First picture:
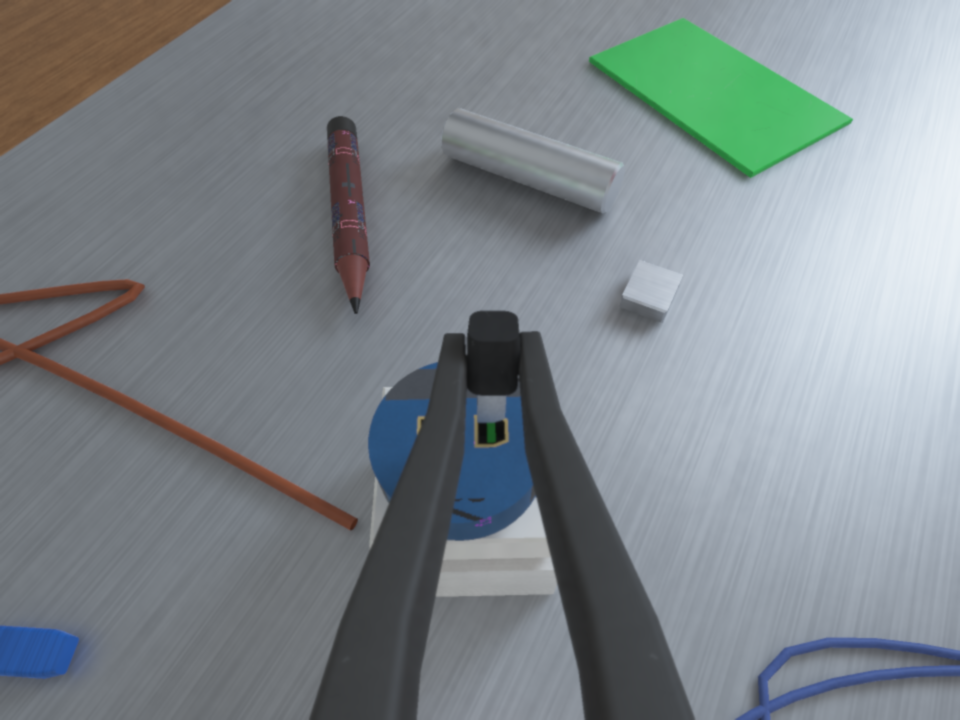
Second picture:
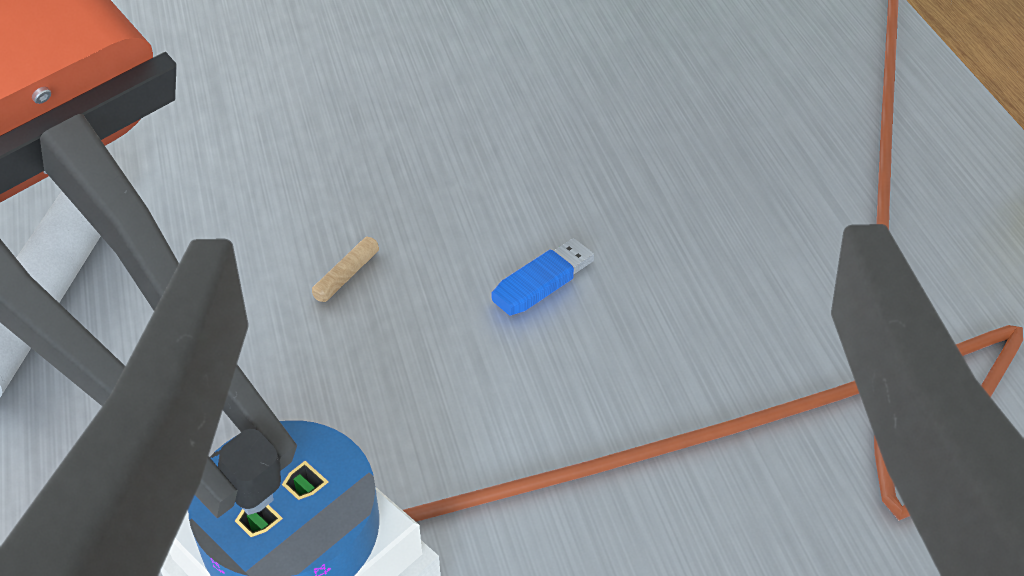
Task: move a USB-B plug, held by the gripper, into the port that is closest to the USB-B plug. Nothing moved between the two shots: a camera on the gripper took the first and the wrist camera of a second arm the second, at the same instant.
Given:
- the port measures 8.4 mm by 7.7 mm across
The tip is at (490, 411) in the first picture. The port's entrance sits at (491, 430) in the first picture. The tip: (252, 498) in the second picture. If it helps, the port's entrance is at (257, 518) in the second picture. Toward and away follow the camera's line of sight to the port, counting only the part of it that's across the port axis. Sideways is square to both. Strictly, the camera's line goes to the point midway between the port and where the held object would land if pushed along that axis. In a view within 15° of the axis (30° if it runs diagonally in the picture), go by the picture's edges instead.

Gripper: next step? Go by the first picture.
Swing the USB-B plug's top 2.6° left and 14.3° closer to the camera, pivoting on its tip. Shift the USB-B plug 0.6 mm closer to the camera. Then guide it straight in.
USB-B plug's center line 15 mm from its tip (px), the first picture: (492, 370)
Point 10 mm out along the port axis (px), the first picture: (490, 413)
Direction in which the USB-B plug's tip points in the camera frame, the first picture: [-0.01, 0.74, 0.67]
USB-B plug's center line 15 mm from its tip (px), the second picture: (250, 477)
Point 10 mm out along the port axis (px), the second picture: (251, 497)
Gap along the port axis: 10.0 mm
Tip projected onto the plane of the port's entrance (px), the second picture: (258, 519)
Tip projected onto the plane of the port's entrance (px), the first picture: (491, 428)
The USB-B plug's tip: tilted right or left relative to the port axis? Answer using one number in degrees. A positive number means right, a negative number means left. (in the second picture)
-3.6
